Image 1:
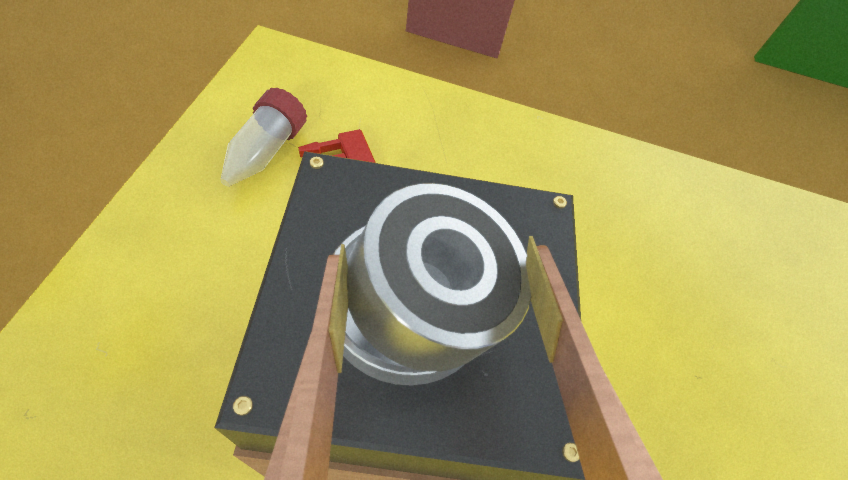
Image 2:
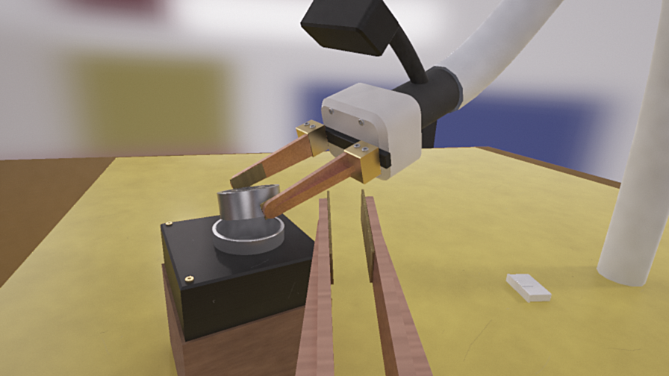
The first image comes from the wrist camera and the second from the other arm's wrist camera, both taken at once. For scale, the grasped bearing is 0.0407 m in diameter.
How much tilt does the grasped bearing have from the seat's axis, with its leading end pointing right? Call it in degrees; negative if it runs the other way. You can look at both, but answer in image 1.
-15
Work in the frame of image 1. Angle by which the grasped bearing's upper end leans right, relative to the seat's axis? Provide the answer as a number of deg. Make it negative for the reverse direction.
15
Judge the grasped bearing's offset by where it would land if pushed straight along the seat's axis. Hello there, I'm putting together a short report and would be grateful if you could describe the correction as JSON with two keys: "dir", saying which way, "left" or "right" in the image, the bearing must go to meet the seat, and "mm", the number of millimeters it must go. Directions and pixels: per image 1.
{"dir": "left", "mm": 3.4}
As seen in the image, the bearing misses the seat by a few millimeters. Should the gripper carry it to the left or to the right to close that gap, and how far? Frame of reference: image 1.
To the left, 3.4 mm
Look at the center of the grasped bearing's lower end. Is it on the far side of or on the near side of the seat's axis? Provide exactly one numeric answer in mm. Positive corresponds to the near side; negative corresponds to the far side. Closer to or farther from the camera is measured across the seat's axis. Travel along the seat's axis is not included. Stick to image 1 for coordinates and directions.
3.1
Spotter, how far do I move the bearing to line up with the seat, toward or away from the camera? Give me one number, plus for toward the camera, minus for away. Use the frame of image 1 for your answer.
-3.1 mm
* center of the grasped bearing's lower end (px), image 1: [424, 289]
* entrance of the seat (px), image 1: [411, 287]
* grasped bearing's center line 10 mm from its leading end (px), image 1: [440, 272]
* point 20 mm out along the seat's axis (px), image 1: [419, 249]
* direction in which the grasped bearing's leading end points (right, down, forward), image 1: [-0.37, 0.49, 0.79]
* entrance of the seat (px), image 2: [248, 225]
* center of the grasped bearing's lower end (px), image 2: [252, 213]
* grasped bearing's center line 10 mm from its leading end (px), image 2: [250, 199]
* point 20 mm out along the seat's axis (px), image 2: [248, 196]
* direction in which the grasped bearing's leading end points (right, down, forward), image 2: [0.11, 0.99, 0.10]
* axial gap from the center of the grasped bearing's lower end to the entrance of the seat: 6.5 mm
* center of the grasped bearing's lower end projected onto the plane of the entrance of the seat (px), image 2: [252, 222]
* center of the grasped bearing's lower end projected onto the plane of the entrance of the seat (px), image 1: [421, 300]
